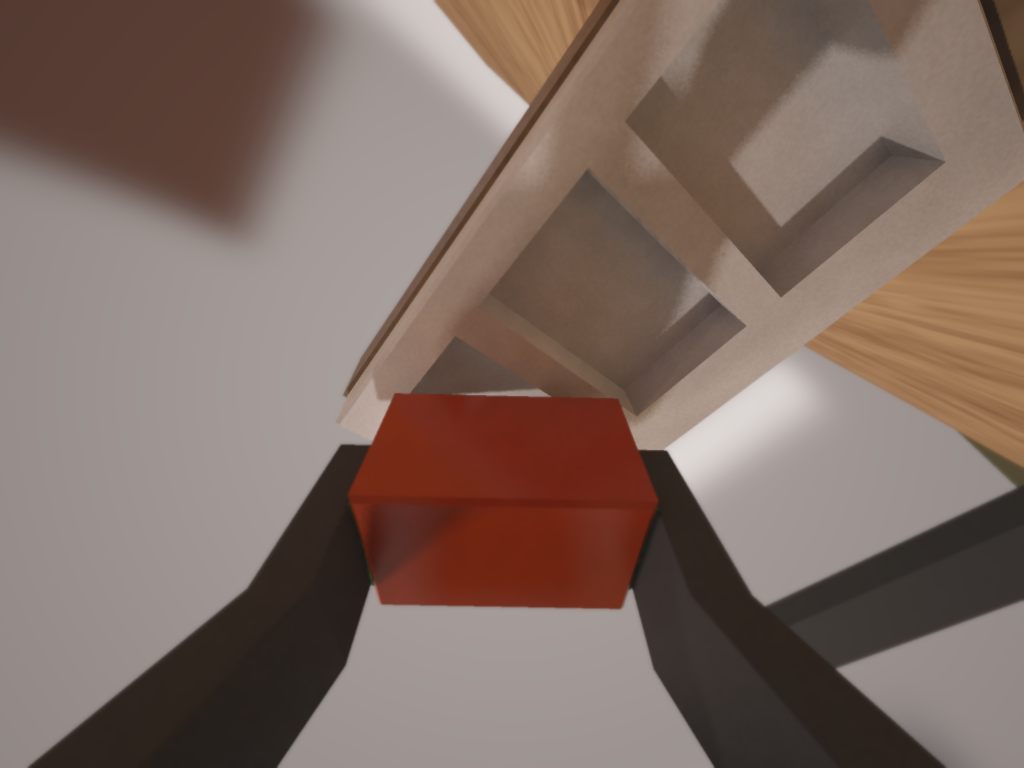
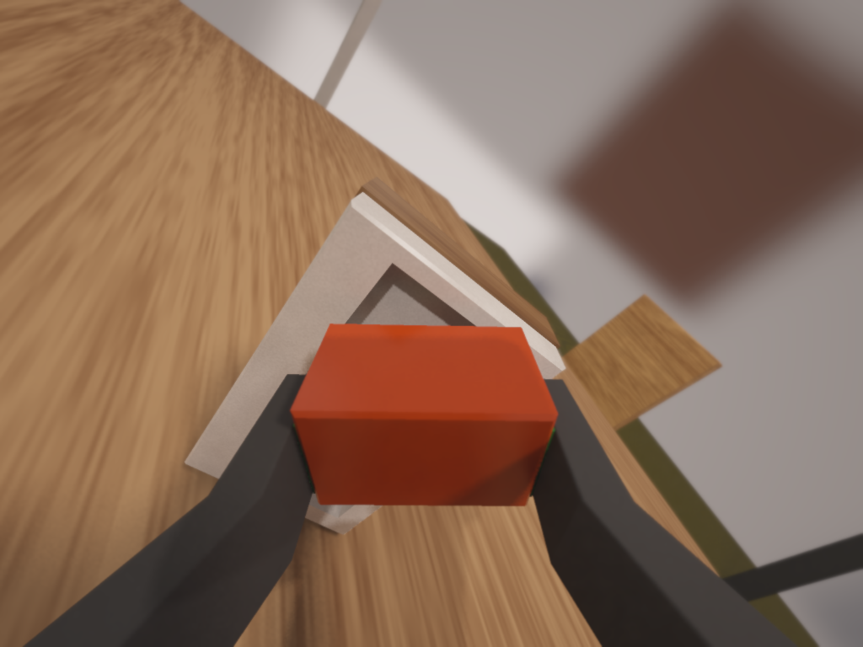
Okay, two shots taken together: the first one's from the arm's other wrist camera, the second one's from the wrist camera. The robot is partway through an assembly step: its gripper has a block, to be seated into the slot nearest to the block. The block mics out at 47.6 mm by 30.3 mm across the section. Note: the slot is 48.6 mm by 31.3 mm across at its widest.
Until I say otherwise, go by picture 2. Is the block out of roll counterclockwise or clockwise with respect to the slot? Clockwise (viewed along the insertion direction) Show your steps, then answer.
Across its leading end, its midline runs from [341, 368] to [508, 370]
Matched to the slot, that would run from [353, 326] to [485, 405]
So it's rolled about 37° counterclockwise
Answer: counterclockwise

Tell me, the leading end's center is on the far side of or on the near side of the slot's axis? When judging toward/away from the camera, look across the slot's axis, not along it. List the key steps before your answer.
Picture 2: leading end at [425, 369], slot at [429, 353]
Picture 1: leading end at [505, 446], slot at [501, 432]
Let g be the gap along the axis, d the offset away from picture 2's camera, and s the offset to the right in picture 2
s ≈ -0.6 mm
In picture 2 it looks 4.4 mm out along the axis: 0.58 g + 0.81 d = 4.4
In picture 1 it looks 3.5 mm out along the axis: 0.67 g - 0.73 d - 0.09 s = 3.5
Solving: g = 6.2 mm, d = 1.0 mm
Answer: far side

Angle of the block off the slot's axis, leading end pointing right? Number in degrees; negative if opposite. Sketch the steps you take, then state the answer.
Leading end at [425, 369]
20 mm back along its center line: [424, 428]
If it were straight, that would be at [418, 425]
The difference has a component of 6.2 px right
At about 4.46 px/mm, that's 6.2 / 4.46 = 1.4 mm
Its back end leans asin(1.4 / 20) = 4° that way, so its leading end points left
Answer: -4

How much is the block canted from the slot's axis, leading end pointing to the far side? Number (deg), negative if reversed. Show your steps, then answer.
Leading end at [425, 369]
20 mm back along its center line: [424, 428]
If it were straight, that would be at [418, 425]
The difference has a component of 2.7 px to the far side
At about 3.13 px/mm, that's 2.7 / 3.13 = 0.9 mm
Its back end leans asin(0.9 / 20) = 3° that way, so its leading end points to the near side
Answer: -3

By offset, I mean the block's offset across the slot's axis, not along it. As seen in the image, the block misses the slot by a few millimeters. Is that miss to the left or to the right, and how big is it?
To the left, 0.6 mm
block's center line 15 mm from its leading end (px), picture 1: [504, 496]
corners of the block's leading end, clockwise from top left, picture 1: [400, 394], [612, 399], [594, 490], [414, 487]
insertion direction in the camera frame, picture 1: [-0.06, -0.58, 0.81]
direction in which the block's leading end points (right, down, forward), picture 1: [0.00, -0.54, 0.84]
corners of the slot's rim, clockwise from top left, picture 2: [392, 262], [528, 365], [457, 422], [330, 341]
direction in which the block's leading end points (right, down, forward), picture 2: [-0.01, -0.55, 0.83]
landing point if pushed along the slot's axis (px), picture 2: [427, 356]
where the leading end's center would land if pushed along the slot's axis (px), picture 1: [504, 429]

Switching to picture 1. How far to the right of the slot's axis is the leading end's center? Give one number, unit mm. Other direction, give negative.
0.8
